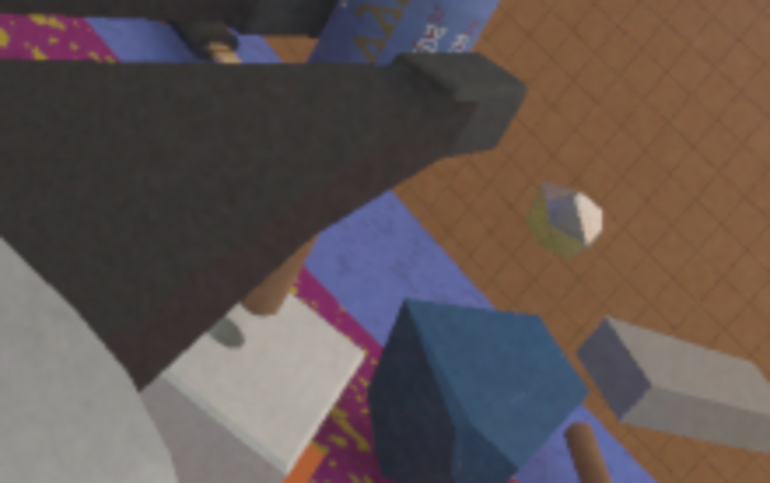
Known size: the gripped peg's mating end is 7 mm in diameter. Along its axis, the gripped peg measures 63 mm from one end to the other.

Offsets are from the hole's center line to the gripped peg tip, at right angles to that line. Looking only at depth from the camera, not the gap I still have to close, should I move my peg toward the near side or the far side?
Toward the near side.
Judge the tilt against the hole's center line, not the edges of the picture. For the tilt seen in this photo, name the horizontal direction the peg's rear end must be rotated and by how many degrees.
Right, 8.3°
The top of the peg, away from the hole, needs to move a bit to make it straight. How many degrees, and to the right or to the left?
8.3° to the right
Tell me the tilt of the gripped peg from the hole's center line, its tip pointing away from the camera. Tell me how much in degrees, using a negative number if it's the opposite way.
-3.0
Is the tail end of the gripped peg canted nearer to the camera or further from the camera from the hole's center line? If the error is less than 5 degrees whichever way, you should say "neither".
neither
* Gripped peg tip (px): (253,306)
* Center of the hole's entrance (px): (222,329)
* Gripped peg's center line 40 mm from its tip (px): (381,68)
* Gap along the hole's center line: 5.1 mm
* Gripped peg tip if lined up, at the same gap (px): (240,305)
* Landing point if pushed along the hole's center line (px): (235,330)
